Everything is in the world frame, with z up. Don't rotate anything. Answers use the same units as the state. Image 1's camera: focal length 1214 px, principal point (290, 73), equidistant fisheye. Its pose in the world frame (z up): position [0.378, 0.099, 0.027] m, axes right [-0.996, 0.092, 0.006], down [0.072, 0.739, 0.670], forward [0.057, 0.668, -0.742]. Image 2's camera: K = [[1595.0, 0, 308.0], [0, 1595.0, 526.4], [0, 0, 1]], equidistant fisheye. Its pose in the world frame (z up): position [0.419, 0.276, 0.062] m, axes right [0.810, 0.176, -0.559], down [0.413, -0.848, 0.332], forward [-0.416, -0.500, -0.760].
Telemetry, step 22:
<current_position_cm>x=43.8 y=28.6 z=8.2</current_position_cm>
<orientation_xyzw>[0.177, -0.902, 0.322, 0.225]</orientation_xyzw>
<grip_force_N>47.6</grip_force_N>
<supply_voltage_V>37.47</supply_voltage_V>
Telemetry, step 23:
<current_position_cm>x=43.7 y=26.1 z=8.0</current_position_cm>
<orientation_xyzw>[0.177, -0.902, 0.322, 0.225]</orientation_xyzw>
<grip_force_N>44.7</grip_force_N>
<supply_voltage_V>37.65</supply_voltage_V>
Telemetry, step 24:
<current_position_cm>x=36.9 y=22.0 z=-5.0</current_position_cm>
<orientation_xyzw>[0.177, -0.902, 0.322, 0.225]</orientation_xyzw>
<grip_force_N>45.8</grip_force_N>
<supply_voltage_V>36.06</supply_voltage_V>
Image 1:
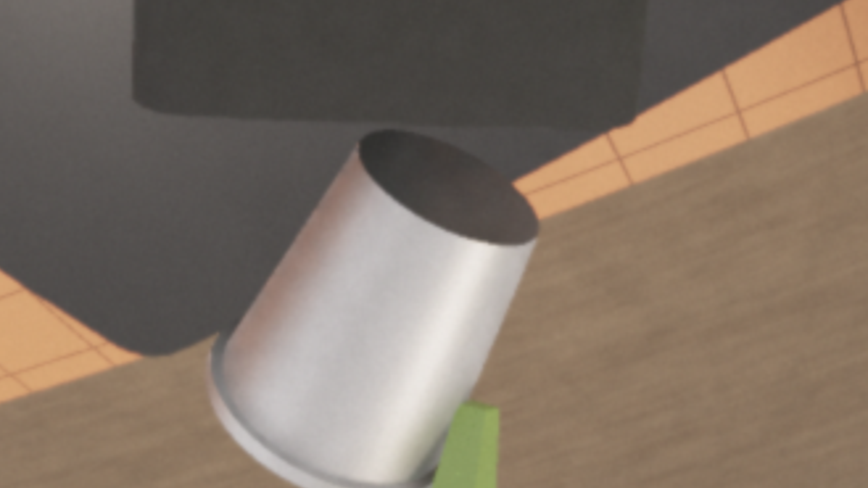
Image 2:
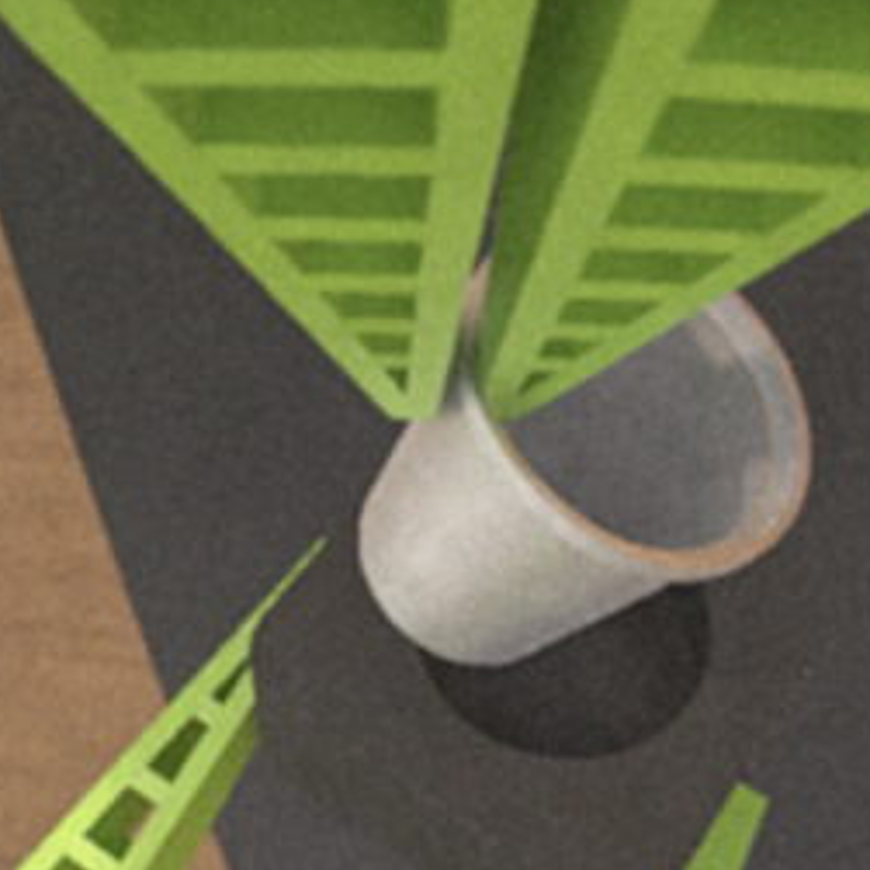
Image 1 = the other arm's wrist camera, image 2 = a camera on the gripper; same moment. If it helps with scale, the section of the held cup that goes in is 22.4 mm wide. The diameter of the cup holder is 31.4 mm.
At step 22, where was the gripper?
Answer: x=43.8 y=28.6 z=8.2
